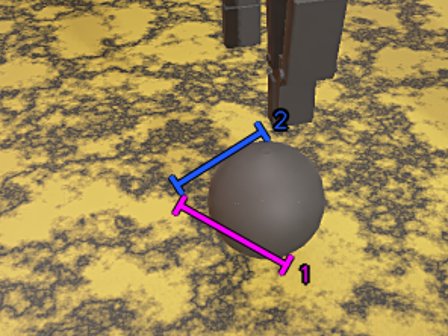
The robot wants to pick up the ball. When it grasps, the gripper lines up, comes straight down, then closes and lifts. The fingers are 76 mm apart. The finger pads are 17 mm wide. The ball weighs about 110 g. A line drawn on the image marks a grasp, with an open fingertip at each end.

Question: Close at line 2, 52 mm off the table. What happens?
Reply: It slips out as the fingers close.
